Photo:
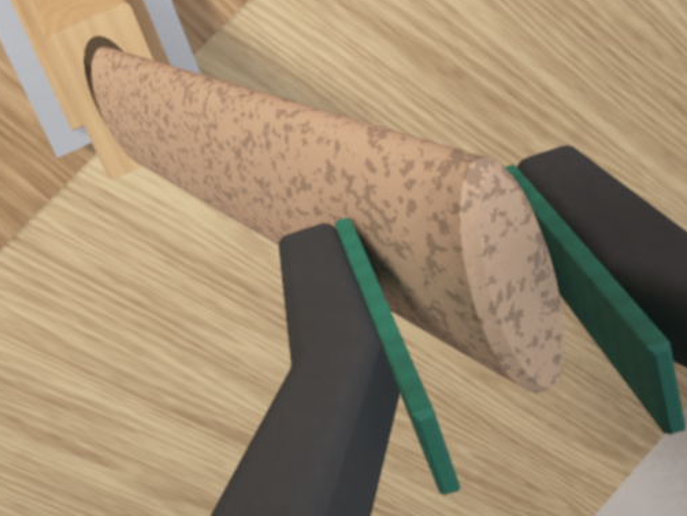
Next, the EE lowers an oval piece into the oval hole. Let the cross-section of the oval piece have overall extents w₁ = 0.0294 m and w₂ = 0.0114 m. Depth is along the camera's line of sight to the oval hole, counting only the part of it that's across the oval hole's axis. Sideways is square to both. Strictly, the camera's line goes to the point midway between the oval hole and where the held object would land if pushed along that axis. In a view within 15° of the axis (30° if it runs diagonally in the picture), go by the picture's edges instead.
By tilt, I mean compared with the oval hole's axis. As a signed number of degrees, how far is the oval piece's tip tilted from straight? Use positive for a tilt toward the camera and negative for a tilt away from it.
-3°
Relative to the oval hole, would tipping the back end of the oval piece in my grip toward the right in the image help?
No
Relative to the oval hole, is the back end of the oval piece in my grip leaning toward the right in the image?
Yes
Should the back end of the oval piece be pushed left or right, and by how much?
Left, 18°
